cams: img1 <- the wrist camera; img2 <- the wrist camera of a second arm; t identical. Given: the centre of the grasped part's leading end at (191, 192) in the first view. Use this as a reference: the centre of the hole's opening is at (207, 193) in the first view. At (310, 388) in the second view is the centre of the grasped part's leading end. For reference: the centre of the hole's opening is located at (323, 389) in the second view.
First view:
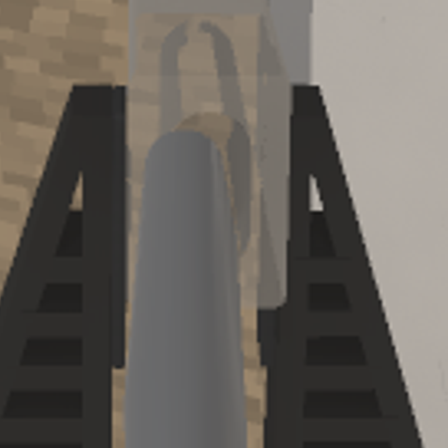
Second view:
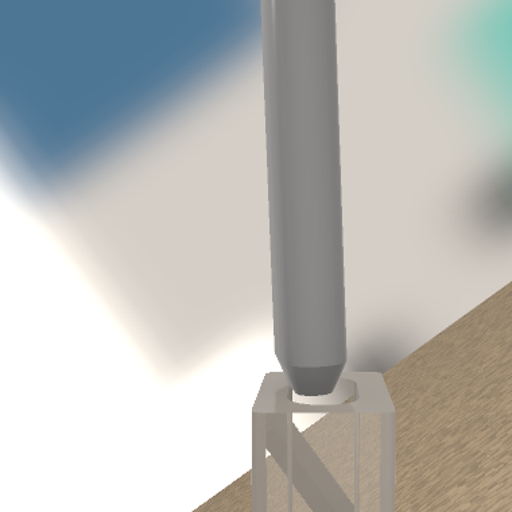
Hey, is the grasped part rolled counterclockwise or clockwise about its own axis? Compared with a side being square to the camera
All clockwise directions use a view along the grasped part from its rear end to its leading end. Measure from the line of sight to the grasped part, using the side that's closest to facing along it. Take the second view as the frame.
Counterclockwise

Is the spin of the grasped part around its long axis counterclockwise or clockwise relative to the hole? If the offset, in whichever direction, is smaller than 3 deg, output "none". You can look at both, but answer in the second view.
Counterclockwise

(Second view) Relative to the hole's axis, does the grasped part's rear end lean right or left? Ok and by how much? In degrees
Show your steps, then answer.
Leading end at (310, 388)
30 mm back along its center line: (301, 142)
If it were straight, that would be at (310, 142)
The difference has a component of 8.7 px left
At about 8.29 px/mm, that's 8.7 / 8.29 = 1.0 mm
Its rear end leans asin(1.0 / 30) = 2° that way, so its leading end points right
Answer: 2 deg left

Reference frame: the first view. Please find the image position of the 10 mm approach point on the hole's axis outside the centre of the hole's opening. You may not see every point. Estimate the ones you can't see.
(211, 229)

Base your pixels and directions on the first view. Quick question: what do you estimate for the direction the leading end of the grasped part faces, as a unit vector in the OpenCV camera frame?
[0.00, -0.22, 0.98]

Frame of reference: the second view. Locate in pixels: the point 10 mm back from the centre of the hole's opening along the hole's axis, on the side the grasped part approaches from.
(323, 309)

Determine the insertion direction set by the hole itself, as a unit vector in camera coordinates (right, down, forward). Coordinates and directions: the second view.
[0.00, 1.00, 0.07]

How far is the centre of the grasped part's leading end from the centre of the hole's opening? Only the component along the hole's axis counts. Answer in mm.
0.2 mm

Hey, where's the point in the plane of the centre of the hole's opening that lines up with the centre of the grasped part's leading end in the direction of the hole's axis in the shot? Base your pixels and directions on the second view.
(310, 389)

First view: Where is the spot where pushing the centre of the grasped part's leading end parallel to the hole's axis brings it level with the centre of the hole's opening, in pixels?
(191, 191)

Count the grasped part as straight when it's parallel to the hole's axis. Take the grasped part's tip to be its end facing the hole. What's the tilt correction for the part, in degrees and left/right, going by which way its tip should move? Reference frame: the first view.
2° left

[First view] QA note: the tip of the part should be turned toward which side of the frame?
Left
